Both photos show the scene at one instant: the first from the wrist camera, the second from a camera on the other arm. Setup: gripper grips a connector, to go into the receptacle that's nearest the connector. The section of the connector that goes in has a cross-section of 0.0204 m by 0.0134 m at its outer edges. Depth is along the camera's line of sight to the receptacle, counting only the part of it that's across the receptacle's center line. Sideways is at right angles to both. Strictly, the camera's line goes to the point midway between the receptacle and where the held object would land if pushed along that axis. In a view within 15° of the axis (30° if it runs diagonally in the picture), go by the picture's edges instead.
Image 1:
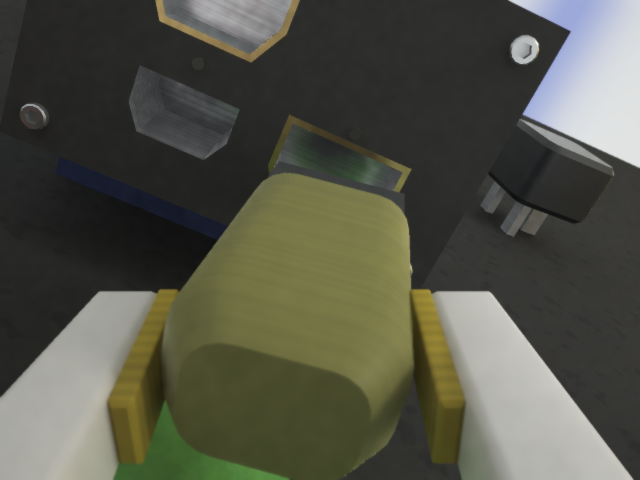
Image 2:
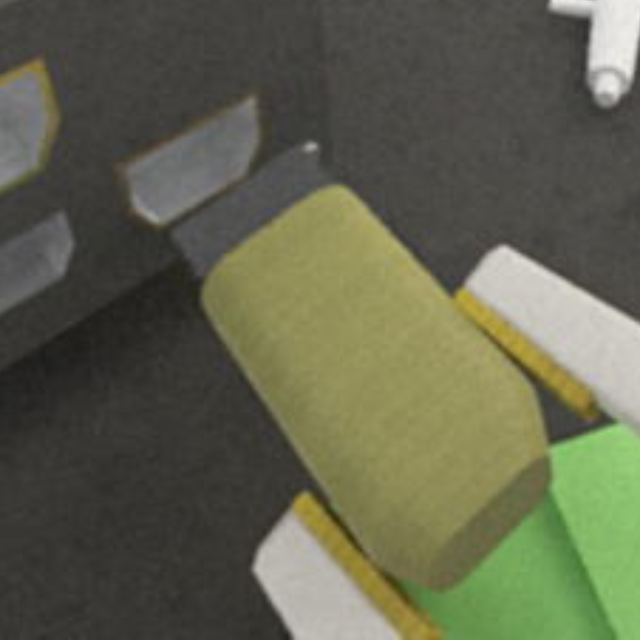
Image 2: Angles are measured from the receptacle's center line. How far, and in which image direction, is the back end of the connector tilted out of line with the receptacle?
4° to the left

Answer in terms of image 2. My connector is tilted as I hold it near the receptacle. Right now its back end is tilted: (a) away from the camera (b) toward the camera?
b

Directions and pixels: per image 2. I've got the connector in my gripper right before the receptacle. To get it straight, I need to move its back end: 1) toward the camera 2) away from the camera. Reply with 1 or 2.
2

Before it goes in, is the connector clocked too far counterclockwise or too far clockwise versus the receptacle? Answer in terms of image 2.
counterclockwise

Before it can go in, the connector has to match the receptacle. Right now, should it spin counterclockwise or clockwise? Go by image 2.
clockwise

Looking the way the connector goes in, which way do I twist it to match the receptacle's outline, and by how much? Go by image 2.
Clockwise, 11°

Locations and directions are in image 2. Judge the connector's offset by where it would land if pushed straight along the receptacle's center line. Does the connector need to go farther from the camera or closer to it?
Closer to the camera, by 2 mm.

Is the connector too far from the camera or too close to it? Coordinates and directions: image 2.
Too far from the camera, by 2 mm.
